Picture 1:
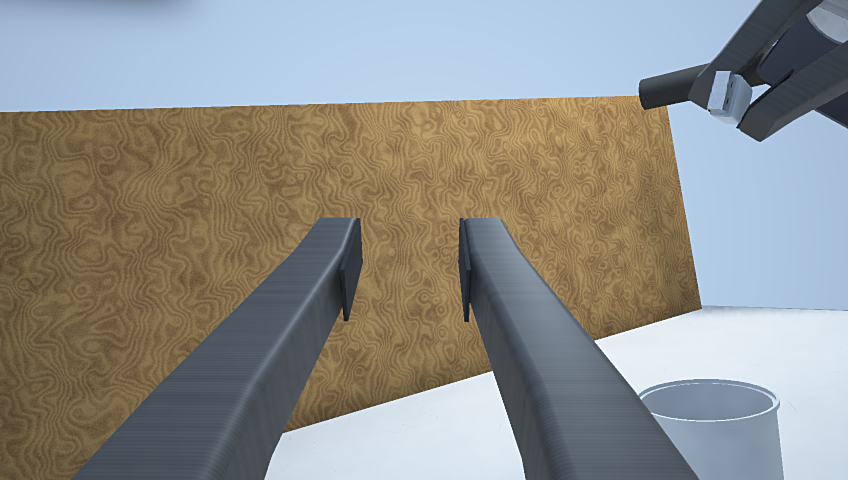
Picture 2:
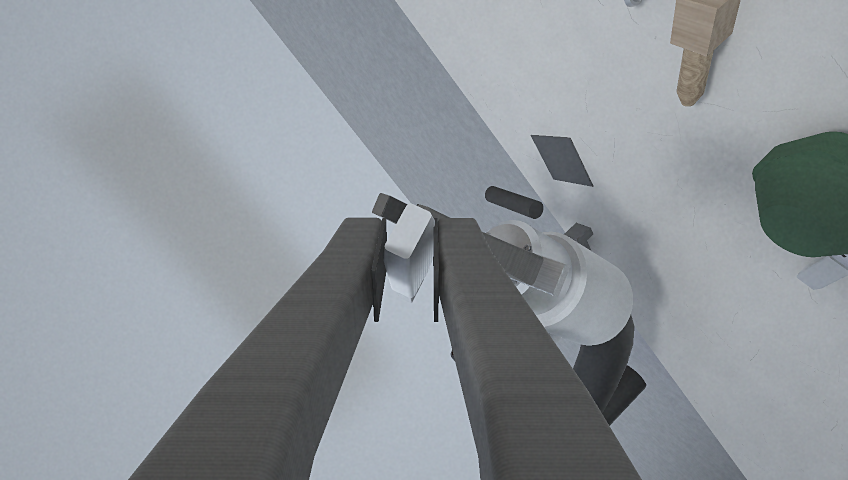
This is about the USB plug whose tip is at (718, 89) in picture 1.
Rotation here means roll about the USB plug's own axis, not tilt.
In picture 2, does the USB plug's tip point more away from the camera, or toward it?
Away
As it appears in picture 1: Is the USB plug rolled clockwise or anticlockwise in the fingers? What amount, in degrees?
Anticlockwise, 26°
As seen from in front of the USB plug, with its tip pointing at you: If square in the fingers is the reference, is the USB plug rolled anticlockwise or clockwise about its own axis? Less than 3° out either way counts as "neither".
Anticlockwise
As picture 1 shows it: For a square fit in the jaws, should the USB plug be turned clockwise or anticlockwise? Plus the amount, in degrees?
Clockwise, 26°
